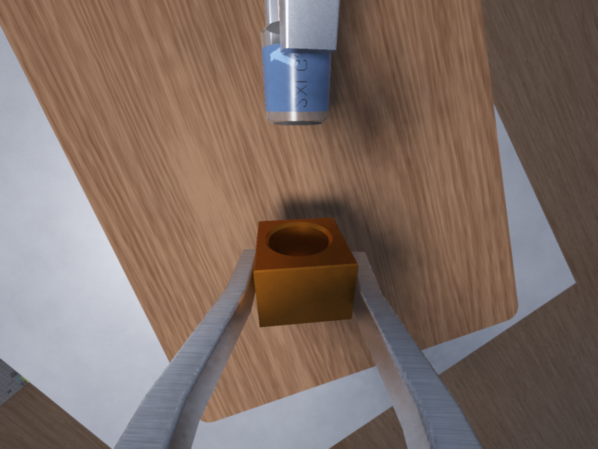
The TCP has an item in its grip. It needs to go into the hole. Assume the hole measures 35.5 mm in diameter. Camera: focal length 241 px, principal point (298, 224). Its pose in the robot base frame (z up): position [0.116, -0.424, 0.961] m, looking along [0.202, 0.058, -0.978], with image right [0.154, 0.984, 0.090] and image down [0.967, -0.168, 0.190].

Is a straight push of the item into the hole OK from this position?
Yes. It's lined up and straight, so guide it straight in.

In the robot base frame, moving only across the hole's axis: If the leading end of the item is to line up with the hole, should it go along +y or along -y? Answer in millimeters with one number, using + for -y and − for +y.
-0.3

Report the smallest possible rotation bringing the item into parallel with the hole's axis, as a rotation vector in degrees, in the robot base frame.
[0, 0, 0]

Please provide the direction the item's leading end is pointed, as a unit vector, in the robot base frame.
[0.95, -0.12, -0.28]

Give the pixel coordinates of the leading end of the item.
(297, 123)

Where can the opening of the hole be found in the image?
(298, 237)

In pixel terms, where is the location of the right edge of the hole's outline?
(328, 236)

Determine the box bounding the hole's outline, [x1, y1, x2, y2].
[268, 223, 329, 254]

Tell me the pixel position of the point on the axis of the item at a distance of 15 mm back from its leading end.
(296, 86)

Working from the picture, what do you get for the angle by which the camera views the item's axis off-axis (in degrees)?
86 degrees

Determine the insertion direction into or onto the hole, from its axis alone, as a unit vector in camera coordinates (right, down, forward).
[0.01, 0.89, 0.46]

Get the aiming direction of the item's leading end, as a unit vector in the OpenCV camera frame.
[0.01, 0.89, 0.46]

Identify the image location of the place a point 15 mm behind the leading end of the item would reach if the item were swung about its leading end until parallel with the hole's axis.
(297, 86)

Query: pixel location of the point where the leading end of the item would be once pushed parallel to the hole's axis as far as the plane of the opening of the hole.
(298, 236)
